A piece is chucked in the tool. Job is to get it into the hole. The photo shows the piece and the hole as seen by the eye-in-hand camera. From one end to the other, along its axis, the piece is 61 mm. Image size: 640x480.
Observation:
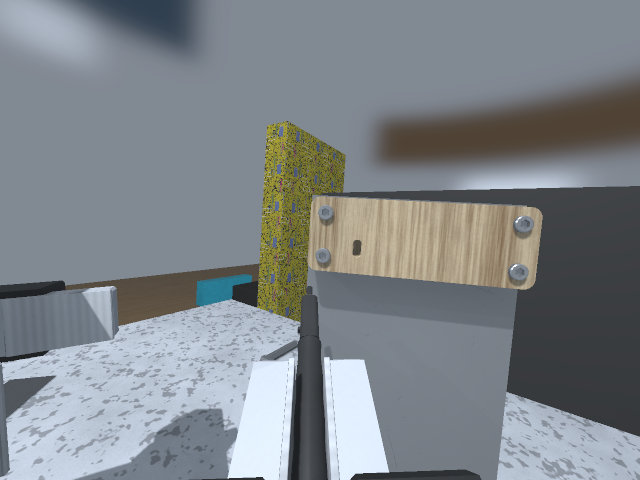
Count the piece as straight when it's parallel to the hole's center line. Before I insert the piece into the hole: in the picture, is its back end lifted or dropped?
Dropped
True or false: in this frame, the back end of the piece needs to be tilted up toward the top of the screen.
True
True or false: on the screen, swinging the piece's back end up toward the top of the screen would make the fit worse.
False
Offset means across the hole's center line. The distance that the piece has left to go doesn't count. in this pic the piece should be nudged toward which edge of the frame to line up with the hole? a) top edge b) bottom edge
a
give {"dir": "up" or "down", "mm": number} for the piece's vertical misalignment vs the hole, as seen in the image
{"dir": "down", "mm": 14.0}
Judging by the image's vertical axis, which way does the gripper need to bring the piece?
Up
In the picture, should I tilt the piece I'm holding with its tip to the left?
No
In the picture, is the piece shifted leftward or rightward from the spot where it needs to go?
It's shifted leftward.
